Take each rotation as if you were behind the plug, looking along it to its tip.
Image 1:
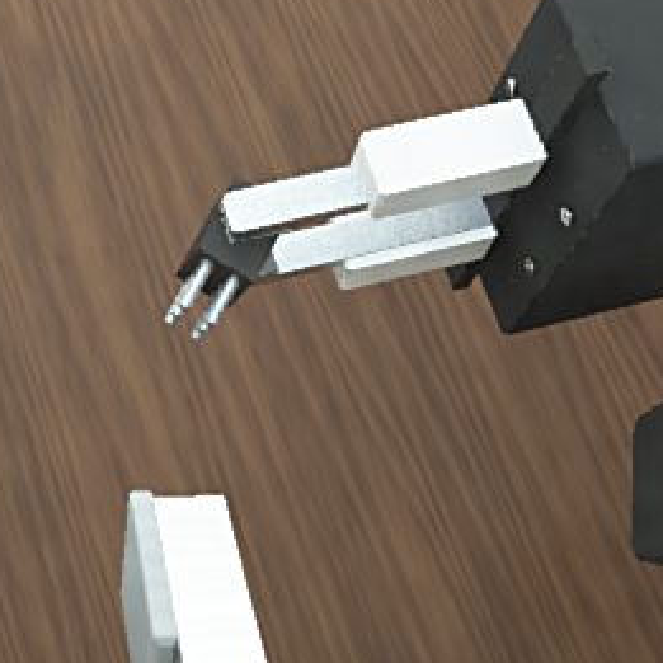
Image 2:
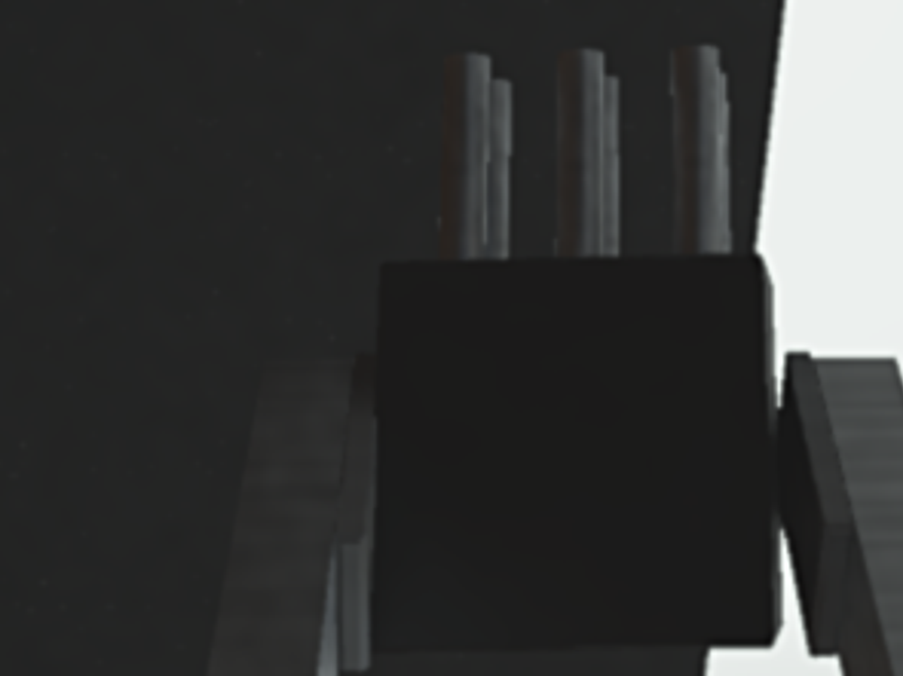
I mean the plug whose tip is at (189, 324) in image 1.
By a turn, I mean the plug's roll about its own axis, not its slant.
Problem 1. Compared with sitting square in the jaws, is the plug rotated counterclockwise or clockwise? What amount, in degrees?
Counterclockwise, 11.6 degrees

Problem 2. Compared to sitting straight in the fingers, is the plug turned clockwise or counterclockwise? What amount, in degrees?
Counterclockwise, 11.6 degrees
